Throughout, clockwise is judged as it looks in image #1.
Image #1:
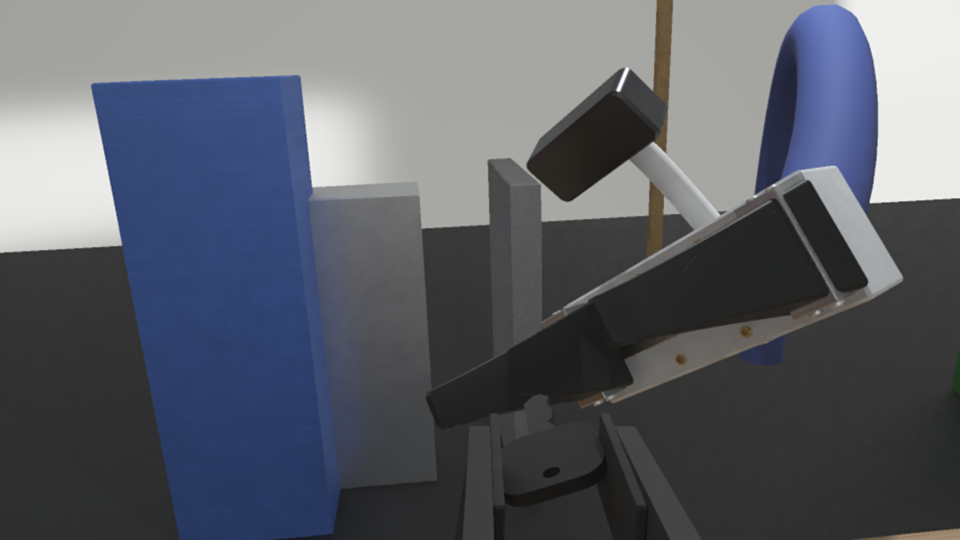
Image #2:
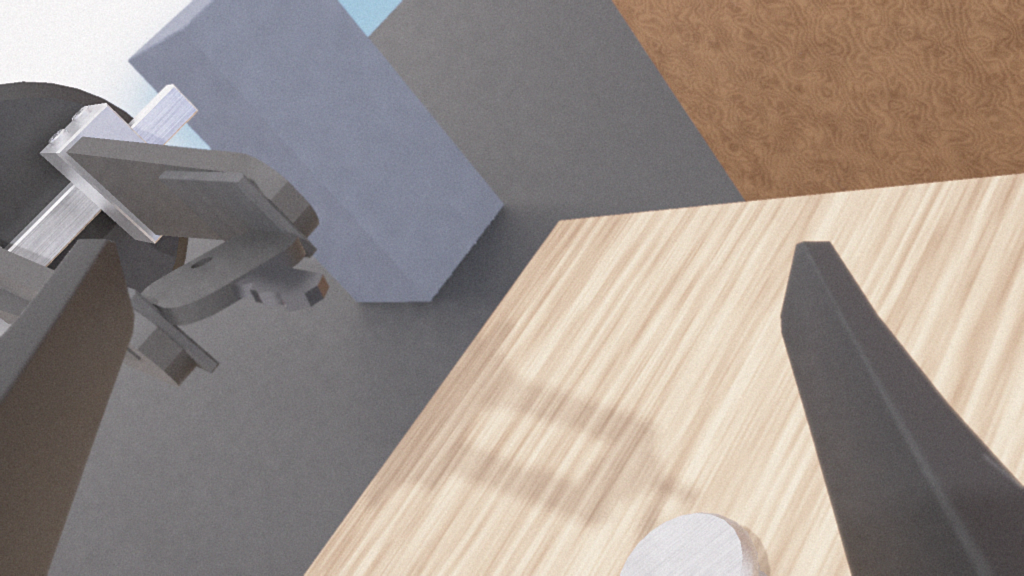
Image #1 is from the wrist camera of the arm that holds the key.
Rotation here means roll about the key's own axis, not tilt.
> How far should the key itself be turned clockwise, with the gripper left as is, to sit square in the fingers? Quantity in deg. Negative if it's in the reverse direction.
19
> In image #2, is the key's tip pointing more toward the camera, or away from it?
toward
